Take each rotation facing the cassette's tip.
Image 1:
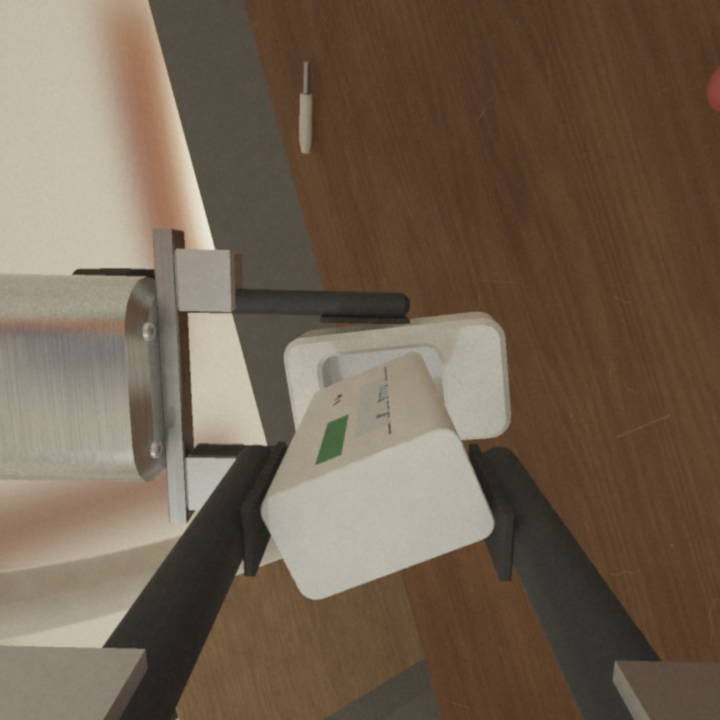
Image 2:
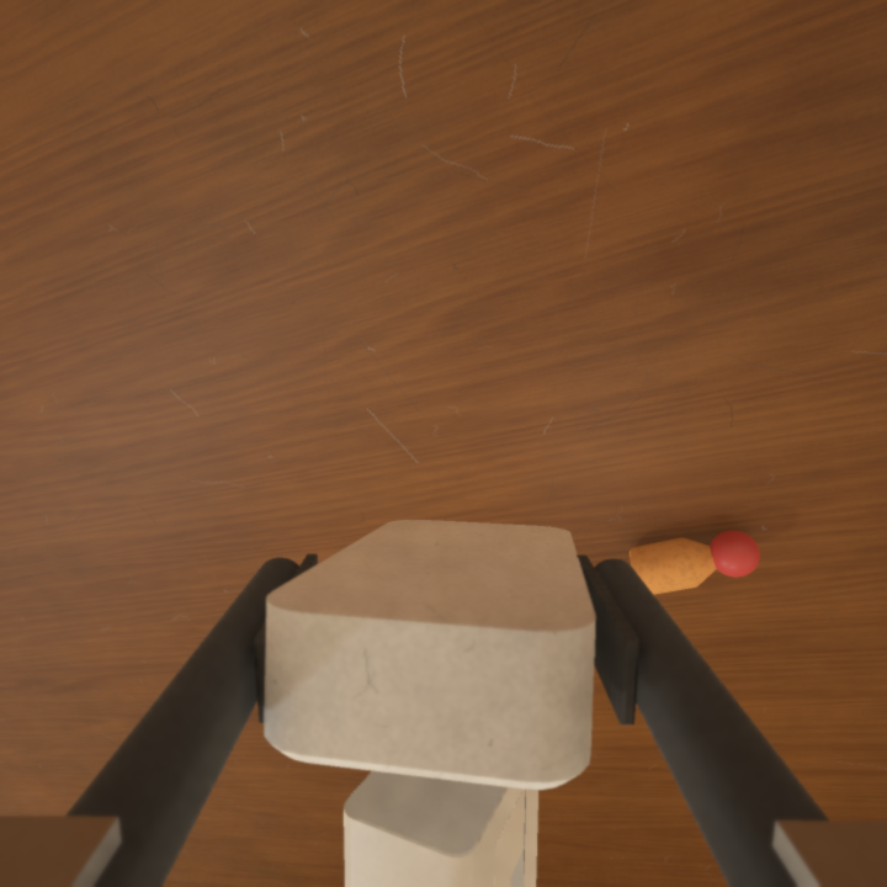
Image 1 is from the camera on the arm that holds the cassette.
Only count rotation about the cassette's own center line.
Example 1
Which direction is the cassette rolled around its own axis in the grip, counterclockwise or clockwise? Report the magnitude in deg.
24° clockwise
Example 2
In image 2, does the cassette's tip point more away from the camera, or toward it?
Toward
